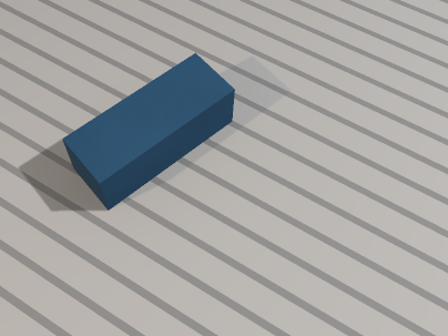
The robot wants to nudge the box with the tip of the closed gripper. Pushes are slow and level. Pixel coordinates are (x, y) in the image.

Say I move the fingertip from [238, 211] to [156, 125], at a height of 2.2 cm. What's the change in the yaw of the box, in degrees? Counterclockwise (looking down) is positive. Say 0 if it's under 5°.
0
